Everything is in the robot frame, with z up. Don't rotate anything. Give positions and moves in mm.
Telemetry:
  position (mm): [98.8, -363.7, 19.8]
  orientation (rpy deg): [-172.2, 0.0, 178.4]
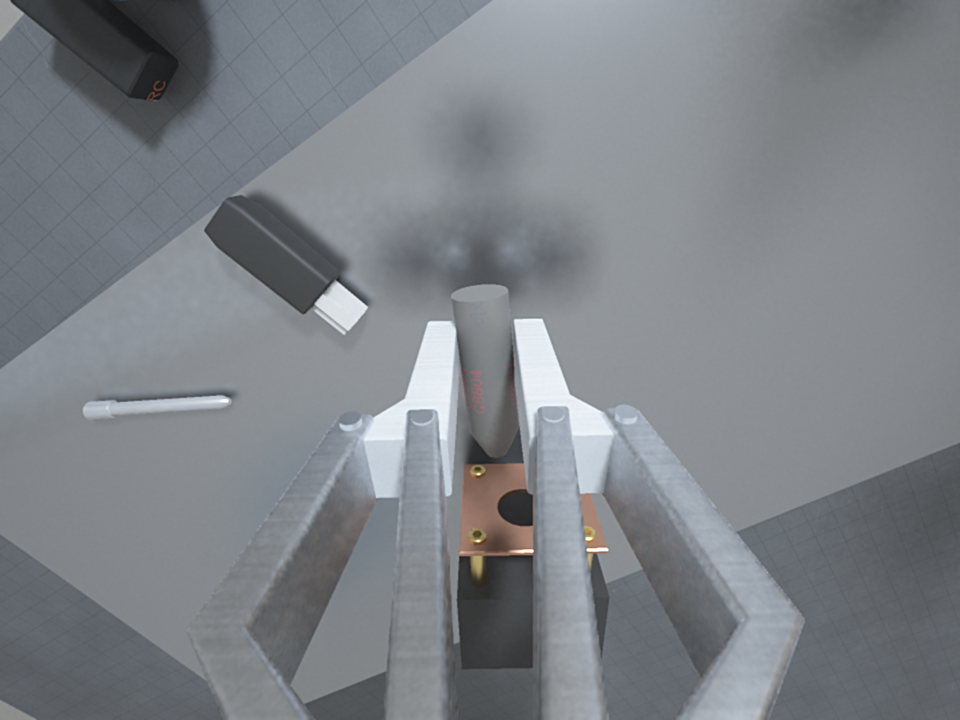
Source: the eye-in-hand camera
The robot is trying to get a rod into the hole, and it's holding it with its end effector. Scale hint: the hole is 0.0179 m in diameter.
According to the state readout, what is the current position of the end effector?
[98.8, -363.7, 19.8]
